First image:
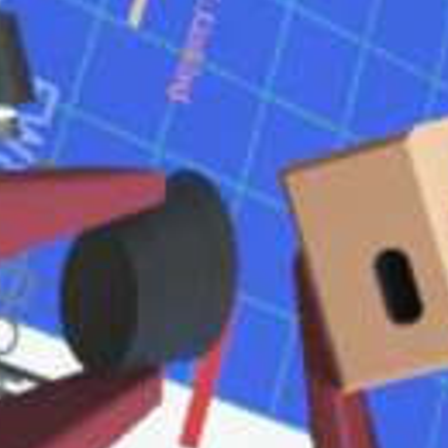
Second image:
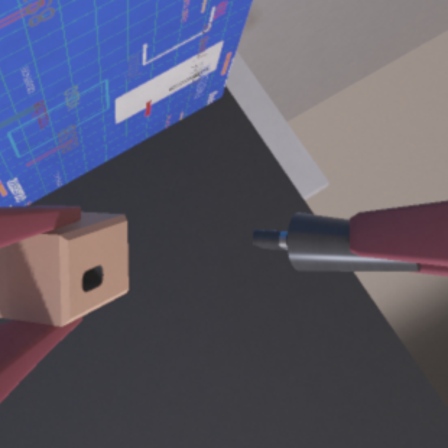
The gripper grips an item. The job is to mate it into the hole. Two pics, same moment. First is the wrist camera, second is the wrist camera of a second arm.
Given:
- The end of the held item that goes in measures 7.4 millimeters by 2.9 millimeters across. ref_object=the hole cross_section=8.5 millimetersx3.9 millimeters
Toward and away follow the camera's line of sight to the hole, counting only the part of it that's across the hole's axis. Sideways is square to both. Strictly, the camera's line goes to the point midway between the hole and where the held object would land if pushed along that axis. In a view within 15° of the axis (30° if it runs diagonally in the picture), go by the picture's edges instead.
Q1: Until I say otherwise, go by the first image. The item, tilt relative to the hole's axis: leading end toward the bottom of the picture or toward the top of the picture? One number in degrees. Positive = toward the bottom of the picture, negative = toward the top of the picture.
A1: 0

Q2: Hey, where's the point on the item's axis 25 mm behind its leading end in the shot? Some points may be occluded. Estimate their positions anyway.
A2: x=114, y=293

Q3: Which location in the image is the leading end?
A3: x=214, y=254

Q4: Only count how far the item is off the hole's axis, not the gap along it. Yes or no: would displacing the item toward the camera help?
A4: Yes

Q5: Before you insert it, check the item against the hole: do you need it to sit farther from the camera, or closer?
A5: Closer

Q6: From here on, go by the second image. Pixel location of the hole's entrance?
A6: x=92, y=278

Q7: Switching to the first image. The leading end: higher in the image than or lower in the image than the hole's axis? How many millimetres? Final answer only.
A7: Higher, 11.4 mm

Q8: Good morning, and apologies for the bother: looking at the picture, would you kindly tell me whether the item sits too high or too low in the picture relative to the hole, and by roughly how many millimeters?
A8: Too high, by 11.4 mm

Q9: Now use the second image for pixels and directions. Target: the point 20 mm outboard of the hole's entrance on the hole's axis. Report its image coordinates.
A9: x=186, y=288

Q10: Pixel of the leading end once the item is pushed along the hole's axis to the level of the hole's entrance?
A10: x=115, y=229

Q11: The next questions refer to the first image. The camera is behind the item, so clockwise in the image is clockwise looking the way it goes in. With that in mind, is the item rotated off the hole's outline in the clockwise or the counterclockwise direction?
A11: It's rotated off in the clockwise direction.

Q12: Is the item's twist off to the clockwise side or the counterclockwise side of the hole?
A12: clockwise

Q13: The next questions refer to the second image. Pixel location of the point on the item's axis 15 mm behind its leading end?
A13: x=338, y=244

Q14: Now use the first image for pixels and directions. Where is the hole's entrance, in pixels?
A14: x=398, y=286

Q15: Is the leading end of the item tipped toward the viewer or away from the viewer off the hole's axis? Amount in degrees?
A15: 0°

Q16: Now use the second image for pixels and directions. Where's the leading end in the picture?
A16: x=258, y=239

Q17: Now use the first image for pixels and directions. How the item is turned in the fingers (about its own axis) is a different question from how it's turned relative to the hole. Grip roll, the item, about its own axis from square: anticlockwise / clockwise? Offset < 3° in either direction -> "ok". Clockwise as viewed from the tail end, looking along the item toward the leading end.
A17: ok

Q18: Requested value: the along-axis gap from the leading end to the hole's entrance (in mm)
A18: 30.8 mm

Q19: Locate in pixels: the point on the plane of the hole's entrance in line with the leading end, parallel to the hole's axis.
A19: x=305, y=219

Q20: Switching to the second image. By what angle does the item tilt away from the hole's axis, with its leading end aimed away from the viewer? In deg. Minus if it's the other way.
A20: 0

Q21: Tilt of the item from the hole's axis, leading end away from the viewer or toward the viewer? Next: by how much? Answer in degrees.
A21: 0°
